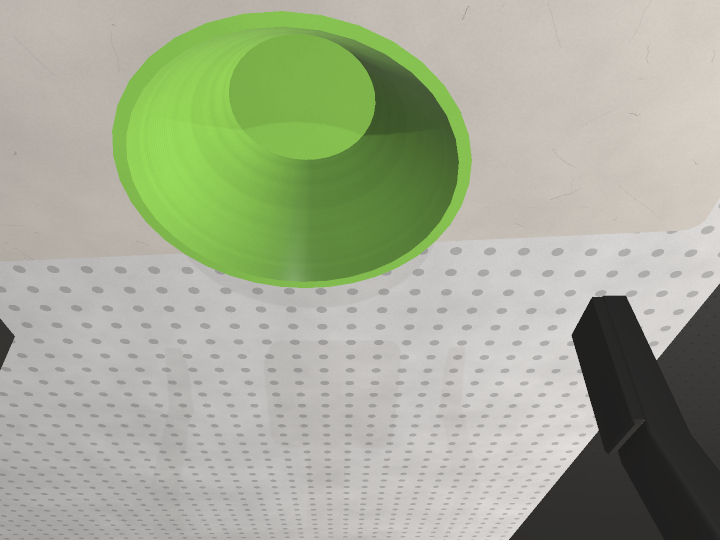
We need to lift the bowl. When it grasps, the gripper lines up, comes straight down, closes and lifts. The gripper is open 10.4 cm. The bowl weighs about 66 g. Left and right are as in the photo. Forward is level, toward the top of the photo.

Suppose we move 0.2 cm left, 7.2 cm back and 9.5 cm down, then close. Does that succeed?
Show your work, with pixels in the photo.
Open fingertips: [182, 218] and [457, 218]
Their height above the table: 0.9 cm
Way in: clear.
The fingers overlap it by 3.2 cm from their tips.
They only catch its edge, so the first finger pushes it aside.
Answer: No.
